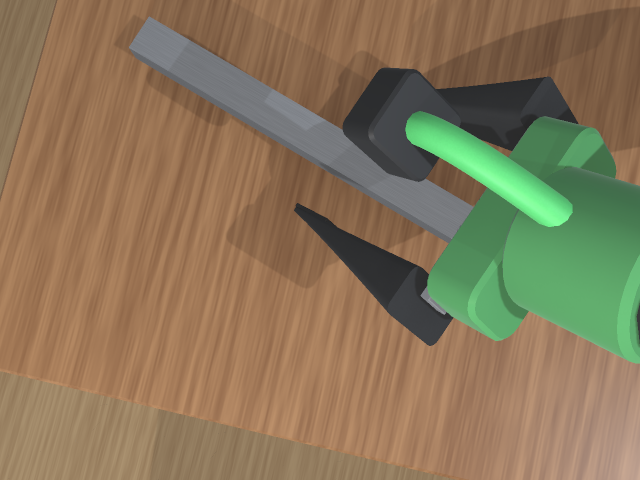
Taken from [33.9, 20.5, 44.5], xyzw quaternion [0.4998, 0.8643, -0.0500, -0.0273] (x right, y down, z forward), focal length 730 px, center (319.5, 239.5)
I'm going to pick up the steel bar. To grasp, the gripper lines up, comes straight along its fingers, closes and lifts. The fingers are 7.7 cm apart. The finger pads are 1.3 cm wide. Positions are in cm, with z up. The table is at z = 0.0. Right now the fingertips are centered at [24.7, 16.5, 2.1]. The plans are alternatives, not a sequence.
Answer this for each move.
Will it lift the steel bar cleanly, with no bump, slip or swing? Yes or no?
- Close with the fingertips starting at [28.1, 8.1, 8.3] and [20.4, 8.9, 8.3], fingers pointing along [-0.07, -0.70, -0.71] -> No
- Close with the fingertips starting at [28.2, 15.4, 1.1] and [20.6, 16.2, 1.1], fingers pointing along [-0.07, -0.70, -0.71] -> Yes
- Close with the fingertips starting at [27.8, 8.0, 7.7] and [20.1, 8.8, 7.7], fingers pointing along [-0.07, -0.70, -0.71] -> No
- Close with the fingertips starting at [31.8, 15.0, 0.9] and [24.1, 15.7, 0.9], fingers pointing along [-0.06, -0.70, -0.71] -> No
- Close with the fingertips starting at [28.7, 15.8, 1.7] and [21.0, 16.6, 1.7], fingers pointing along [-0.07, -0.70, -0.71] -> Yes
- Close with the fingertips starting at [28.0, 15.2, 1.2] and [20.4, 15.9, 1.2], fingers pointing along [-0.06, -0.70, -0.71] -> Yes
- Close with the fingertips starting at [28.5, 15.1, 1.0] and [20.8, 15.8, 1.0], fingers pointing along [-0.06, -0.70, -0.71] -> Yes
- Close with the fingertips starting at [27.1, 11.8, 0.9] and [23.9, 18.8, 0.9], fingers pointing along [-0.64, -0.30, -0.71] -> No
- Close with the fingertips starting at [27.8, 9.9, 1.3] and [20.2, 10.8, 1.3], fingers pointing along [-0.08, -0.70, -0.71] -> No
